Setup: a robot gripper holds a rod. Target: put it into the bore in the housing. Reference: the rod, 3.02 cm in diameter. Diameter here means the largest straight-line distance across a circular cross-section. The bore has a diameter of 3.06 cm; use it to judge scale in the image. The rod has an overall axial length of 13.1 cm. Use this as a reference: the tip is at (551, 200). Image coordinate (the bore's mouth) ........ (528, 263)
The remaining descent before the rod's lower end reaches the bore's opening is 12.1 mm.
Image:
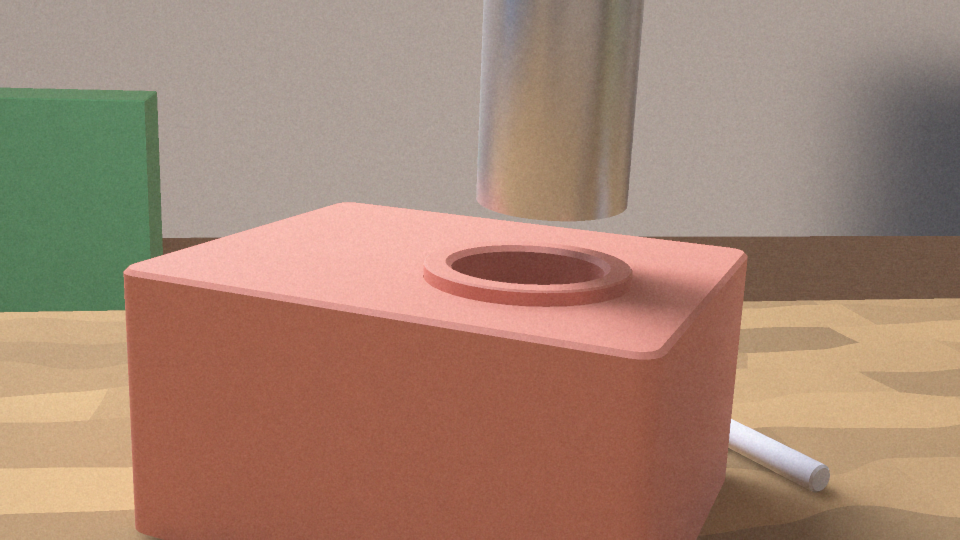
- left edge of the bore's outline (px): (451, 259)
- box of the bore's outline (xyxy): [451, 246, 604, 283]
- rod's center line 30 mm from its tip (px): (560, 48)
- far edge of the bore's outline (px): (529, 246)
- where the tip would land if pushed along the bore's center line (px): (548, 259)
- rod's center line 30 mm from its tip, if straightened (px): (559, 47)

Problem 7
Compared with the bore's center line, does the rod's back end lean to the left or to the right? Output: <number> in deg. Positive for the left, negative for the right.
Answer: 0

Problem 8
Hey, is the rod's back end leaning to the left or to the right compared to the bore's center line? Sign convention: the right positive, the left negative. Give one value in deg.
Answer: 0

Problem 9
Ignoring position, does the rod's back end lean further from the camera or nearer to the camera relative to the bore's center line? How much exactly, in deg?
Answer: nearer, 4°

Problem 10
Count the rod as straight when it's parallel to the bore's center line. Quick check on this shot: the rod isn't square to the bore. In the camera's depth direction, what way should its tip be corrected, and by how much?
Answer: Toward the camera, 4°

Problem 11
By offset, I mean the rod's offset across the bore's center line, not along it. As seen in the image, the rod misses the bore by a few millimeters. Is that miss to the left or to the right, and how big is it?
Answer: To the right, 4.0 mm

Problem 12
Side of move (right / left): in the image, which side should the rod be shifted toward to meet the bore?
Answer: Left

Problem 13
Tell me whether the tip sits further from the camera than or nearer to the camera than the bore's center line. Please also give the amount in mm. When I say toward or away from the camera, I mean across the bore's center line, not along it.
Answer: further, 4.1 mm

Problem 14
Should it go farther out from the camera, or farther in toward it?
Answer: Farther in toward the camera, 4.1 mm.
